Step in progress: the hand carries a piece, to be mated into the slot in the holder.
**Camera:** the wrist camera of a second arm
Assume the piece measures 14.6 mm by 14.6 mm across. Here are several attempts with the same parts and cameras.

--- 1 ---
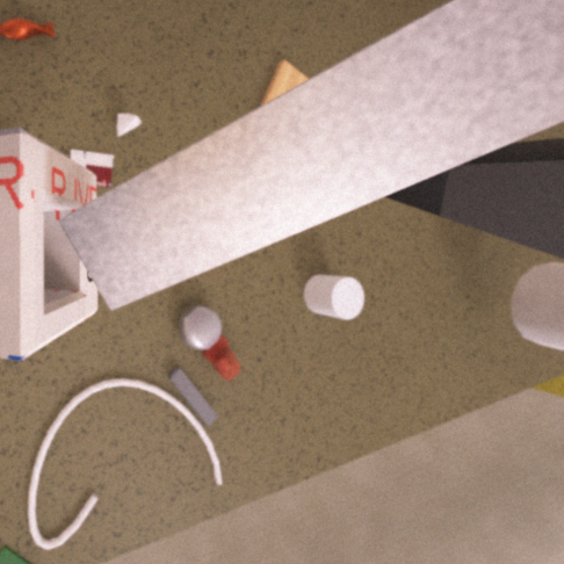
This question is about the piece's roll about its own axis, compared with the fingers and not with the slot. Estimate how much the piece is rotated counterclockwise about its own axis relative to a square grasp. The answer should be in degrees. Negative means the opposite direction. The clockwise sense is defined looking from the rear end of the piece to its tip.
-2

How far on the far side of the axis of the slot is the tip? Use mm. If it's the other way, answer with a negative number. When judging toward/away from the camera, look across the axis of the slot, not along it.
0

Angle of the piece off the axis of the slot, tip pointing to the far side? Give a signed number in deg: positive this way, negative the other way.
+4

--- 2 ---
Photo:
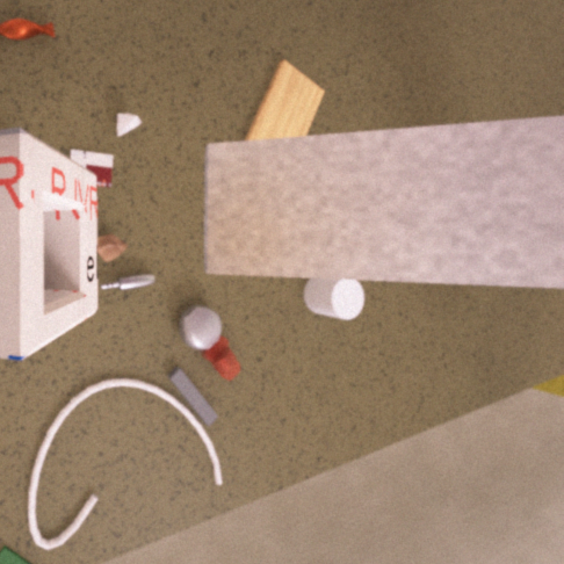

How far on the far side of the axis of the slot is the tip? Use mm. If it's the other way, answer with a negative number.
-3

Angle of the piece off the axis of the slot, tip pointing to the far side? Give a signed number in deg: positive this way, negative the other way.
0

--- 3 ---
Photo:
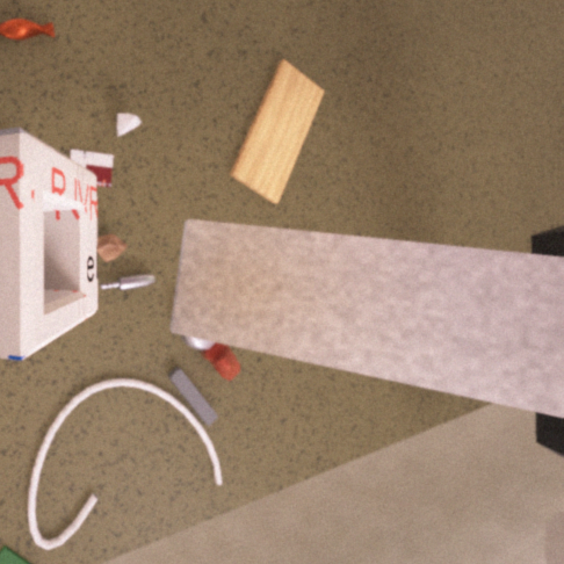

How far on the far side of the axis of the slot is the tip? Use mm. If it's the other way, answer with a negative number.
+1

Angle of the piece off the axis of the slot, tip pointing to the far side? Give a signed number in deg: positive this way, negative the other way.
0

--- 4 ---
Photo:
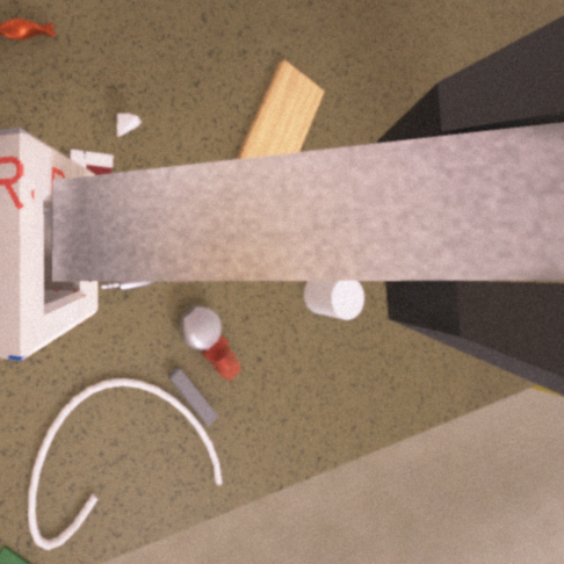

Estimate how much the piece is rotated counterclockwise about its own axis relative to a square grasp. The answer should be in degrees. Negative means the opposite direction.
0

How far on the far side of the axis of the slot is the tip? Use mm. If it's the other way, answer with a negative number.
0

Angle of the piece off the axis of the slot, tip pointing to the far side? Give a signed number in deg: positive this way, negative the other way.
0
